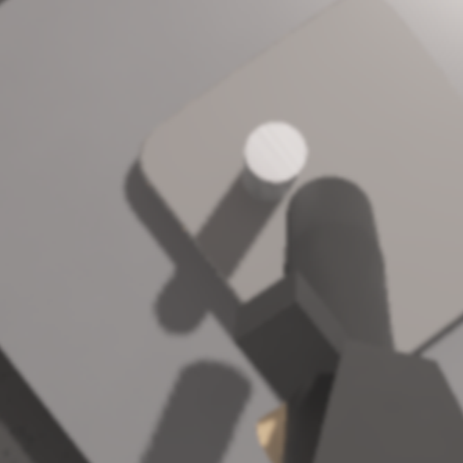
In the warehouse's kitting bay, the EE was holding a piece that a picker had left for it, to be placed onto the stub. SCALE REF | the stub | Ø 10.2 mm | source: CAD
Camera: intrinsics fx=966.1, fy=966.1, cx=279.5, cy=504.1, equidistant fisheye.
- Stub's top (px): (275, 151)
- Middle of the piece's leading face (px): (329, 216)
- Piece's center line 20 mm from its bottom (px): (333, 263)
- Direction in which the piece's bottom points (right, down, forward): [0.01, -0.61, 0.79]
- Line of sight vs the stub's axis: 10°

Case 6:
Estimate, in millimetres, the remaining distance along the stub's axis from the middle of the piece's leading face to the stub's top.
Hard to tell from nearly end-on: roughly 0 to 14 mm. A side view would help.
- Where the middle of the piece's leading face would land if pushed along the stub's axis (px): (327, 218)
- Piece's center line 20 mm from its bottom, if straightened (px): (344, 202)

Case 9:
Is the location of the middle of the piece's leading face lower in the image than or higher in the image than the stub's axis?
Lower

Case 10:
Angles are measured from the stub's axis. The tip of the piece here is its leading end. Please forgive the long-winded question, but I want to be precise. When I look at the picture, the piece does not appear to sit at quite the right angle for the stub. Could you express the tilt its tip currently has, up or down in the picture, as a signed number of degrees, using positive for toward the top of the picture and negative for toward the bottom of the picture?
+27°

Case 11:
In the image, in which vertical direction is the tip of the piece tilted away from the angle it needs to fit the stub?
Up

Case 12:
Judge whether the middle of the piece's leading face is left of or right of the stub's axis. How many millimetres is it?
Right, 8.7 mm

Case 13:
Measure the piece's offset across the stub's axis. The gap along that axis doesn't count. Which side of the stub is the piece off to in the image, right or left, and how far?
Right, 8.7 mm

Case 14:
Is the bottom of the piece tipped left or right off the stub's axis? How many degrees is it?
Right, 4°

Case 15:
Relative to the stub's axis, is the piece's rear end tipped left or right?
Left
